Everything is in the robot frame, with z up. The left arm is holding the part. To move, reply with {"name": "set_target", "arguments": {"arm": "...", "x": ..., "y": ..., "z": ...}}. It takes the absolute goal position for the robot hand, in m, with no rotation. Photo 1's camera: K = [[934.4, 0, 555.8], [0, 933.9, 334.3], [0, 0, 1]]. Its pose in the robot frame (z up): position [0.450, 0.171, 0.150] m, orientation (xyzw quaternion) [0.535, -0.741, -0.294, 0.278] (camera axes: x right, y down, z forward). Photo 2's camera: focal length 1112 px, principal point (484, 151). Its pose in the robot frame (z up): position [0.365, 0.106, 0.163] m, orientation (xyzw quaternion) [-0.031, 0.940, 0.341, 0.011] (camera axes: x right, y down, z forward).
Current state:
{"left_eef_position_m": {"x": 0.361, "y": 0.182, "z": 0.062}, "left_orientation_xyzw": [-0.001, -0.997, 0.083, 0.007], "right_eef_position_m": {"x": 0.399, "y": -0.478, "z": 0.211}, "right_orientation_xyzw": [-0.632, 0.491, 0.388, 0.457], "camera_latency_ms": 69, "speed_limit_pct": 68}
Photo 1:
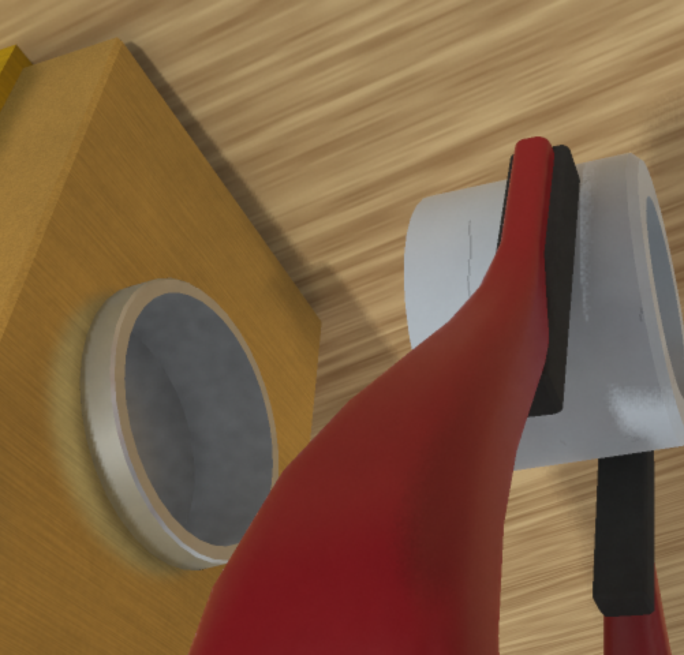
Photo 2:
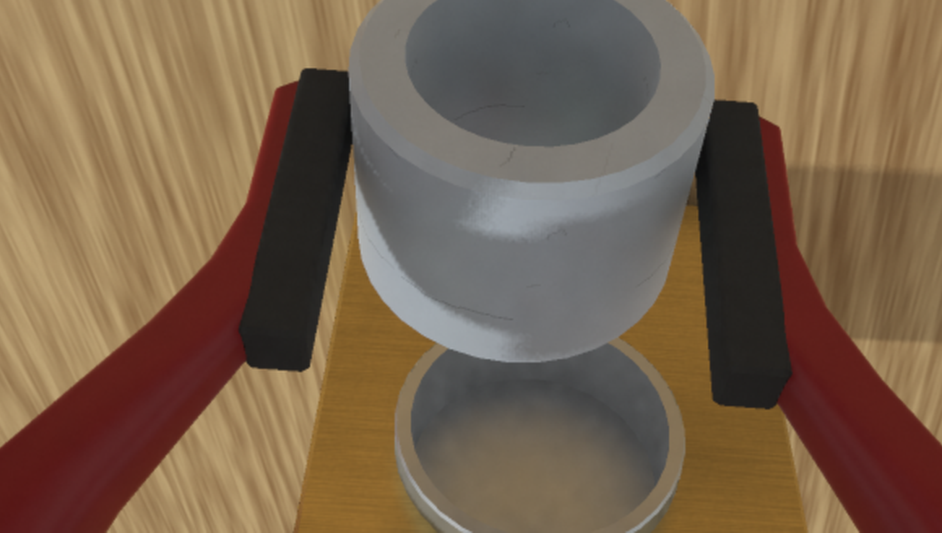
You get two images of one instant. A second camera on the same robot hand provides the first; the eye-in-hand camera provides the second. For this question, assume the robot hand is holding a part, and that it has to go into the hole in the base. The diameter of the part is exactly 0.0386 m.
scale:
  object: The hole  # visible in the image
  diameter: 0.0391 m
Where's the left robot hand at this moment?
{"x": 0.361, "y": 0.182, "z": 0.062}
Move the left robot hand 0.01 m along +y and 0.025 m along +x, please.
{"name": "set_target", "arguments": {"arm": "left", "x": 0.386, "y": 0.192, "z": 0.062}}
